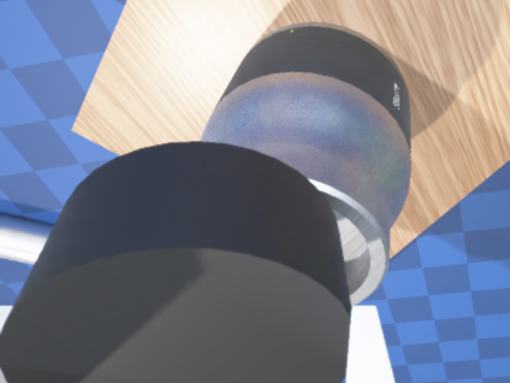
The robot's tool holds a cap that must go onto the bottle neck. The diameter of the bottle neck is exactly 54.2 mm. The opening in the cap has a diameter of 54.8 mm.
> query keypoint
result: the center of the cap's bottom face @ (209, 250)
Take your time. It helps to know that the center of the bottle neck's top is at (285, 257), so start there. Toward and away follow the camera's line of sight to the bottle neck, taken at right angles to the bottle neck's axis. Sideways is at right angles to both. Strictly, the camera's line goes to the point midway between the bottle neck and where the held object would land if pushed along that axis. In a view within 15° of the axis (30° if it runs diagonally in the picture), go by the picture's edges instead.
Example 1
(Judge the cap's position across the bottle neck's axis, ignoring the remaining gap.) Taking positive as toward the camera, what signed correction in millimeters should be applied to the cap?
-10.5 mm

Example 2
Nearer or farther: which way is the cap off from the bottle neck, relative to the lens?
Nearer

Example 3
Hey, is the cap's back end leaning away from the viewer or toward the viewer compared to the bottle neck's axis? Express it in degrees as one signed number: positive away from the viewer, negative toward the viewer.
-6

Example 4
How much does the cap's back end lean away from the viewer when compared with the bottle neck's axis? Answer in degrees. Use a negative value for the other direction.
-6

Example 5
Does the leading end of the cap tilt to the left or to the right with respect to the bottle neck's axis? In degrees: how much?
left, 11°

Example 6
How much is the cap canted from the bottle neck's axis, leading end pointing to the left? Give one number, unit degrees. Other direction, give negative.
11

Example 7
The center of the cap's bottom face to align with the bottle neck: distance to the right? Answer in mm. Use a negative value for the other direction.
17.4

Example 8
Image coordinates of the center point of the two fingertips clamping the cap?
(201, 331)

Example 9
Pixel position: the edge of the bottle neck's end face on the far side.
(264, 312)

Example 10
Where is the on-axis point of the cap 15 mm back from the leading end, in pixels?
(202, 305)

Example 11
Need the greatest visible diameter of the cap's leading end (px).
280 px

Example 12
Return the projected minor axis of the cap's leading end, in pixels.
190 px

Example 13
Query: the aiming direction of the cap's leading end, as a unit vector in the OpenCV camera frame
[-0.18, -0.61, 0.77]

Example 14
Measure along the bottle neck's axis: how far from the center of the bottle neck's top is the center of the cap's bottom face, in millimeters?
12.6 mm

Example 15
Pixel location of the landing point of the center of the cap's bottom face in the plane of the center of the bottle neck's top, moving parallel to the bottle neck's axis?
(225, 211)
